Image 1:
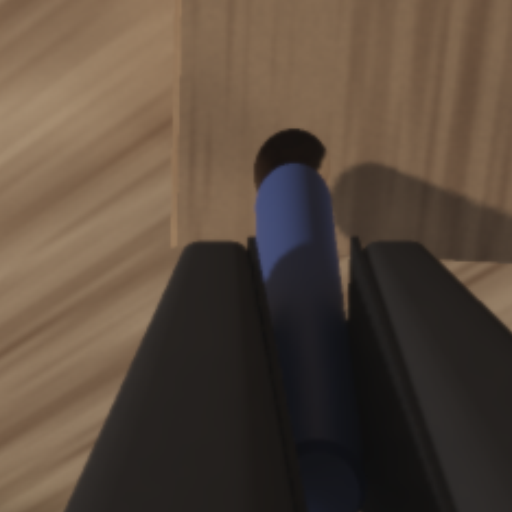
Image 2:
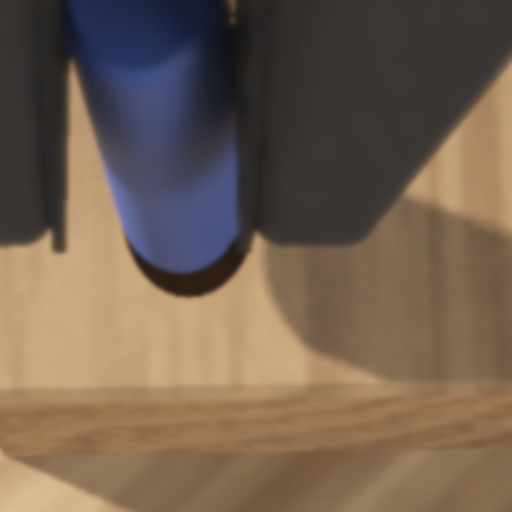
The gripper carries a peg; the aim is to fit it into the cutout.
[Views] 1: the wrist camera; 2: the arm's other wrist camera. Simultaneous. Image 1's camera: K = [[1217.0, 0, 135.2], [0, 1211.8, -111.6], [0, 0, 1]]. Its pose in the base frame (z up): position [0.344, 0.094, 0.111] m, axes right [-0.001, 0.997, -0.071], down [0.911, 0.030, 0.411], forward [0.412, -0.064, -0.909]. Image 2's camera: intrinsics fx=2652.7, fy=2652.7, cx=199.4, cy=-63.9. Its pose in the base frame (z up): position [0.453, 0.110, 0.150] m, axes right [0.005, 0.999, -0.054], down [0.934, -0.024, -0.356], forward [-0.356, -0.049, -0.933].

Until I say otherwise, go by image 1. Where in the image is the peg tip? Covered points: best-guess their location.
[292, 203]

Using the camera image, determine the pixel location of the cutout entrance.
[292, 172]

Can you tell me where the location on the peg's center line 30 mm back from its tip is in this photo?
[315, 482]

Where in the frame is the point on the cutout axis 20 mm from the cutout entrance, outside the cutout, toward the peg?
[303, 328]

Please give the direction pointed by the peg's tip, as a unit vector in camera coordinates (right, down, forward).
[0.07, -0.41, 0.91]

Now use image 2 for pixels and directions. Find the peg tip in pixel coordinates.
[182, 180]

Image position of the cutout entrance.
[189, 202]

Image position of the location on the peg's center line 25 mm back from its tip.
[149, 18]

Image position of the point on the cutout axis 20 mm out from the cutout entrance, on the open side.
[163, 85]

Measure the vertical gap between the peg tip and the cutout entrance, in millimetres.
4 mm

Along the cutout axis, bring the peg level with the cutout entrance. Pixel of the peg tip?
[187, 203]

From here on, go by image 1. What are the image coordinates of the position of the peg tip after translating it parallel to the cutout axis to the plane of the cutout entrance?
[290, 173]

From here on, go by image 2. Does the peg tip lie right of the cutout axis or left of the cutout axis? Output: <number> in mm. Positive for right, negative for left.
0
